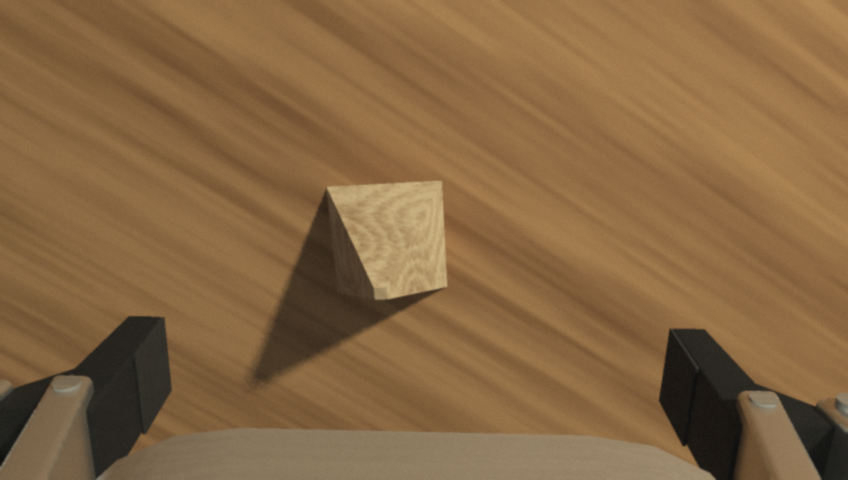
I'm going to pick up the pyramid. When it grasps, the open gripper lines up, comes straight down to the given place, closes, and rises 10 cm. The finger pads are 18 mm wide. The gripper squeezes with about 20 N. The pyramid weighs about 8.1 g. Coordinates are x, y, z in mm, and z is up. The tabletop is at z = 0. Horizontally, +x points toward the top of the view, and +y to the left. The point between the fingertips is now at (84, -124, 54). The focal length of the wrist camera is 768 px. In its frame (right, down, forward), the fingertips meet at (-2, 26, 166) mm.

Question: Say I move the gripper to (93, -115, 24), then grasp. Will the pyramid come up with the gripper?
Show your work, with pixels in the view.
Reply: Open fingertips: (168, 265) and (599, 275)
Their height above the table: 24 mm
Way in: clear.
The fingers overlap it by 14 mm from their tips.
Width at the pads: 13 mm
Once gripped, the pads press on it about 20° from head-on.
Weight: about 8.1 g
Center of mass: (386, 251), 0 mm horizontally from the middle of where it's gripped
The pads can hold that.
Answer: Yes.
